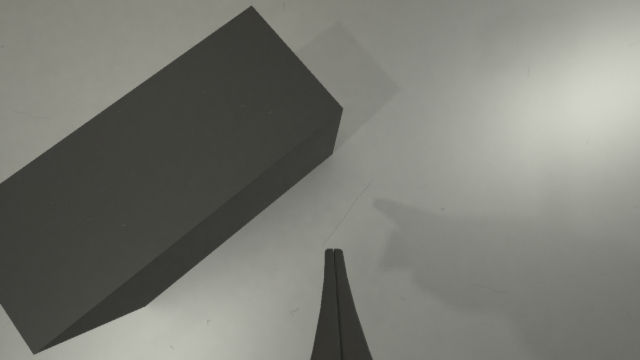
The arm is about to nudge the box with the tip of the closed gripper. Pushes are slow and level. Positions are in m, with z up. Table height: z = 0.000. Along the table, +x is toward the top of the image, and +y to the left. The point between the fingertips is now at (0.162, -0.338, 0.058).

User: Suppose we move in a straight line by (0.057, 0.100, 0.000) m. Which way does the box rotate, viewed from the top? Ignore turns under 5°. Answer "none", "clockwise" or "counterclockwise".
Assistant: counterclockwise

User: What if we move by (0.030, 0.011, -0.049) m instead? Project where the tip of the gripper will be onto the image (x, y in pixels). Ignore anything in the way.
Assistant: (311, 200)

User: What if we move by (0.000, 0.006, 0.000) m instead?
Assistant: (320, 251)

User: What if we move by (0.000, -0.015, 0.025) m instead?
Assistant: (373, 254)
